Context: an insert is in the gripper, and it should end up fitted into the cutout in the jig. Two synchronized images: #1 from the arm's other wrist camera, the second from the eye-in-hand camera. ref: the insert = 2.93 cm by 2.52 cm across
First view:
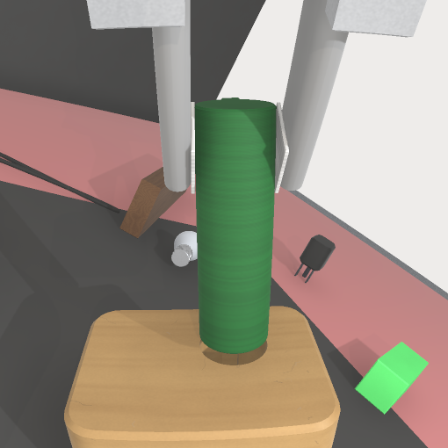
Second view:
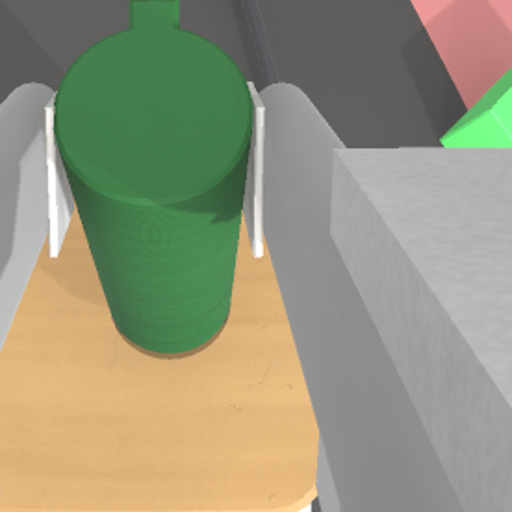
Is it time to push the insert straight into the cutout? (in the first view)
Yes. It's lined up and straight, so guide it straight in.
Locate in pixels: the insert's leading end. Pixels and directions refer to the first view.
(233,334)
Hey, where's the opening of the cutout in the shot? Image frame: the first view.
(233,343)
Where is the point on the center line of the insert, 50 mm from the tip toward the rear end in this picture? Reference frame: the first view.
(235,207)
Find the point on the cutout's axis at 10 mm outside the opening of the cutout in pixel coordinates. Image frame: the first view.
(233,322)
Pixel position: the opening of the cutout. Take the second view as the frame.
(169,300)
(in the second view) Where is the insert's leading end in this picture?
(169,294)
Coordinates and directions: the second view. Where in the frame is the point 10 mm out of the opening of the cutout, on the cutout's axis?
(168,286)
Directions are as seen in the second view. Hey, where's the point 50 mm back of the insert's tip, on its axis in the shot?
(161,206)
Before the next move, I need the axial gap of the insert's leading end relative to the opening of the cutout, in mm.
5 mm
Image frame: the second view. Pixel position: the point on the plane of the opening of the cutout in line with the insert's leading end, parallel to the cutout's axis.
(169,300)
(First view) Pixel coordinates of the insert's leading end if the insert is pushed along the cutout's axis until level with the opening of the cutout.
(233,343)
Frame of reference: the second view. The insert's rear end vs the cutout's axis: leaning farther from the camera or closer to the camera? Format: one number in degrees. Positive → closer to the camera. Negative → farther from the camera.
0
